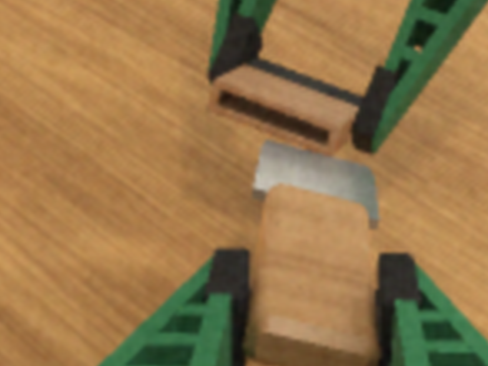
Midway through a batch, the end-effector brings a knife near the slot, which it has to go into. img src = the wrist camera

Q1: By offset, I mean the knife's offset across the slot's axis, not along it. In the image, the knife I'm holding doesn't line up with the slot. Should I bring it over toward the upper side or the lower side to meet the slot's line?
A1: upper

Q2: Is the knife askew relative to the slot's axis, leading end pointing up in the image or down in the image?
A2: up

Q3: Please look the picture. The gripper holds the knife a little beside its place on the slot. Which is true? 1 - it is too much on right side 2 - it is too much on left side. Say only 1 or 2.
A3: 1

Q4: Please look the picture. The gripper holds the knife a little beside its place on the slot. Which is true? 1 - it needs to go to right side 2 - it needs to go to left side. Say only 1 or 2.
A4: 2

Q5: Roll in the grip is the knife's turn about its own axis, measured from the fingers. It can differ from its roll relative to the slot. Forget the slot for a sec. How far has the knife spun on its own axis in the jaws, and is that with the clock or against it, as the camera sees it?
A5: 13 degrees with the clock

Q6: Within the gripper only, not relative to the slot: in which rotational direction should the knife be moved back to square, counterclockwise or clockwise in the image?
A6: Counterclockwise

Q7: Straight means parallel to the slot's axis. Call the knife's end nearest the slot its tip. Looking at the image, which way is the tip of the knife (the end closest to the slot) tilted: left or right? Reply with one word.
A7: left

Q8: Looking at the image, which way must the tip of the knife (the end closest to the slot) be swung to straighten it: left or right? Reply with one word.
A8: right

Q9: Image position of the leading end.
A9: (317, 155)

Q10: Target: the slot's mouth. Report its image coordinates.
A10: (273, 118)

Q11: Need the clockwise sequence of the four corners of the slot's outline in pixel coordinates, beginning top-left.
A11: (220, 89), (330, 131), (325, 147), (216, 105)

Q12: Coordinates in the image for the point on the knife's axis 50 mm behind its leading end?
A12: (315, 239)

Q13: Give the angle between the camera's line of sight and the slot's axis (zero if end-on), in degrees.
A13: 21°

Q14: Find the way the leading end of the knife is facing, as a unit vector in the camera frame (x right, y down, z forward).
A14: [-0.02, -0.45, 0.89]

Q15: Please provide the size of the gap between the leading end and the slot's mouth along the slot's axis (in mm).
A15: 3.9 mm

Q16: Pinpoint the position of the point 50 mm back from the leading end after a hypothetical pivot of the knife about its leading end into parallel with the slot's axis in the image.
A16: (251, 216)

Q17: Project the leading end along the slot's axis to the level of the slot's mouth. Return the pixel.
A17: (321, 151)
